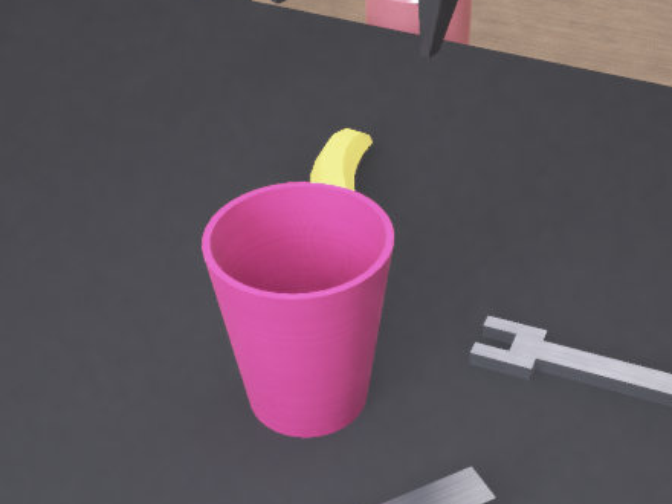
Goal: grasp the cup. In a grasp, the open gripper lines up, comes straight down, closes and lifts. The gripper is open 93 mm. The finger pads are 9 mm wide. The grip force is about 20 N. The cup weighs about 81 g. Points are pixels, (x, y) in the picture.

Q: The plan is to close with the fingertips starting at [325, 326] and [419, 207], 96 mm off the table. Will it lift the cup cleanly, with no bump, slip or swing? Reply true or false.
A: false
